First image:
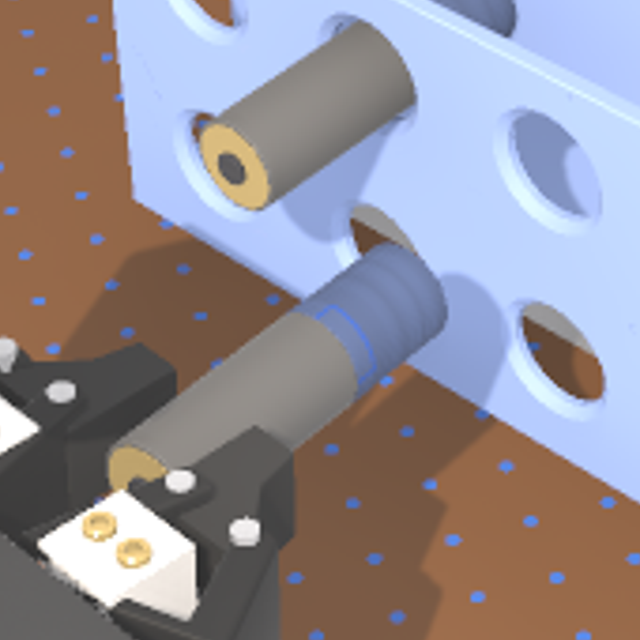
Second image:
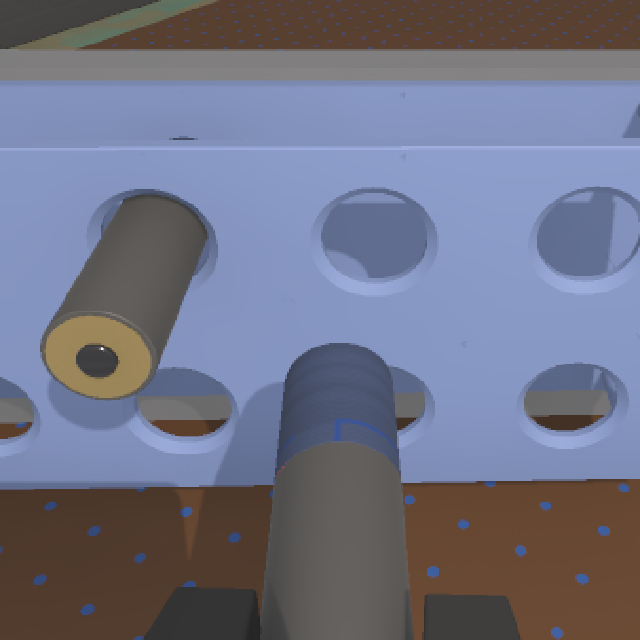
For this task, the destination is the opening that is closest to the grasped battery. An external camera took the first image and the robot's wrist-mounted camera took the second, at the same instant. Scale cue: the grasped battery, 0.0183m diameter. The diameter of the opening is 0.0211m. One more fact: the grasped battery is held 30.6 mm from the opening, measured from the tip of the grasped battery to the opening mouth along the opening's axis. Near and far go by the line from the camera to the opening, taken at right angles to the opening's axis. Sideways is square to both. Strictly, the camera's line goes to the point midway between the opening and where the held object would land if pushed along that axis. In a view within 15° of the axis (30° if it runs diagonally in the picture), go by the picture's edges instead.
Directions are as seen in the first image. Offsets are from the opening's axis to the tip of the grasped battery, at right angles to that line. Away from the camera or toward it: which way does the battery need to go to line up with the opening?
toward

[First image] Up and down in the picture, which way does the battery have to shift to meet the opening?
Up

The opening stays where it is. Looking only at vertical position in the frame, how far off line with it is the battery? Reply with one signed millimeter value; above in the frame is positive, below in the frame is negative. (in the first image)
-1.7 mm

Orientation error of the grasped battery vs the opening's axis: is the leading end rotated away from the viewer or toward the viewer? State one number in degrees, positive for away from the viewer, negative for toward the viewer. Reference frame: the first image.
+5

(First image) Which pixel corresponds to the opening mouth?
(547,172)

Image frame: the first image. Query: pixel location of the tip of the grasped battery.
(407,289)

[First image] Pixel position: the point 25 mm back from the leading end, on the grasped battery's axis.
(311,364)

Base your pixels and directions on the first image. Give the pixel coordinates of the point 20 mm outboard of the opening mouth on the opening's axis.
(470,229)

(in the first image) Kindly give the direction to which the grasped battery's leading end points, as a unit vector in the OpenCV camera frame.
[0.65, -0.37, 0.66]

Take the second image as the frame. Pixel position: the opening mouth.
(374,244)

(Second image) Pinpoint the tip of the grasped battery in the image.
(338,385)

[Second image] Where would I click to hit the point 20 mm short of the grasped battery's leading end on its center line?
(338,470)

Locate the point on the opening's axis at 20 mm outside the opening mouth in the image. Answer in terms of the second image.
(371,304)

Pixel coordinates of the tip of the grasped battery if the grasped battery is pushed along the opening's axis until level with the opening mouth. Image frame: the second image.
(348,282)

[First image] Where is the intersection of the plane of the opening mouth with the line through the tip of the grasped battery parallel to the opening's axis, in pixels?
(525,200)
